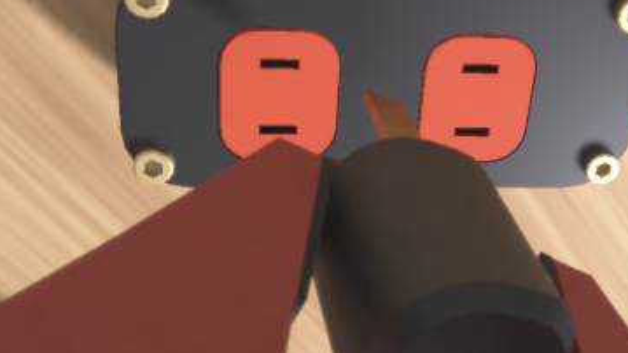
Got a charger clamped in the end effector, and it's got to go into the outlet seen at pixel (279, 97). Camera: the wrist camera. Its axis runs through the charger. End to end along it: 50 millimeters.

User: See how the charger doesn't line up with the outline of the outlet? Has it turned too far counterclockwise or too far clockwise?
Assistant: clockwise
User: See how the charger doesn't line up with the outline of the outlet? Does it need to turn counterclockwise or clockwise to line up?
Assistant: counterclockwise
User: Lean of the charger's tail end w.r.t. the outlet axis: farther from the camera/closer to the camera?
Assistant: Farther
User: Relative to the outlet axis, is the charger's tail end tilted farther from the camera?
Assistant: Yes
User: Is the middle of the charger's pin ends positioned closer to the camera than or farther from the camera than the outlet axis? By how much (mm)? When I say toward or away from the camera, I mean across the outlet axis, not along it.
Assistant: Closer, 1 mm
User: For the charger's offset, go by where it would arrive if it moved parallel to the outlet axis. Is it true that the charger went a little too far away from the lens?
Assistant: No
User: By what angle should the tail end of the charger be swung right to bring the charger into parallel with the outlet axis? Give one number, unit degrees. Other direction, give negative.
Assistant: -7.1
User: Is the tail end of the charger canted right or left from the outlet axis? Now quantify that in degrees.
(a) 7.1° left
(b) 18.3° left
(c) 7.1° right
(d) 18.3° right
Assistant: c
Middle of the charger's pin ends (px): (363, 131)
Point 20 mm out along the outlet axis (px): (280, 155)
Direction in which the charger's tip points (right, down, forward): [-0.27, -0.49, 0.83]
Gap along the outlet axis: 17 mm
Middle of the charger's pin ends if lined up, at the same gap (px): (279, 145)
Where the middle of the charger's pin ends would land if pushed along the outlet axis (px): (354, 85)
